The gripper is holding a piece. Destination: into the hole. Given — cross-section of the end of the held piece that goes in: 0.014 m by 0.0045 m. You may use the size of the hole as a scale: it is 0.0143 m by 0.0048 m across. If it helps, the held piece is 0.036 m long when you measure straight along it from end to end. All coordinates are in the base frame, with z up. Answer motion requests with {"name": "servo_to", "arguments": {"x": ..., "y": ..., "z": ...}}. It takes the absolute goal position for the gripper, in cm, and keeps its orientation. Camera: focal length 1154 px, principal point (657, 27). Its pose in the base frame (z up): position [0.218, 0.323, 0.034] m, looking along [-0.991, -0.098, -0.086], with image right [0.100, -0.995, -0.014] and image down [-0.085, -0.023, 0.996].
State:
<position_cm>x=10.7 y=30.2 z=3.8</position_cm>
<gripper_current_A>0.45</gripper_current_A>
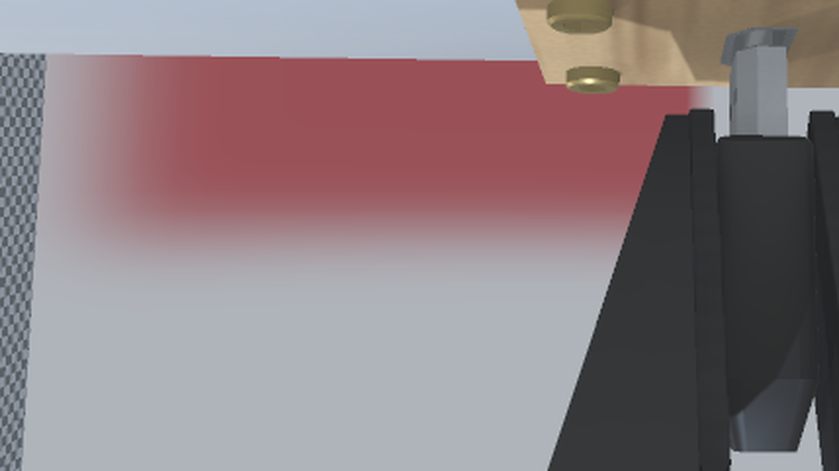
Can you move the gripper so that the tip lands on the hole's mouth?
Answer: {"name": "servo_to", "arguments": {"x": 10.7, "y": 30.2, "z": 3.7}}
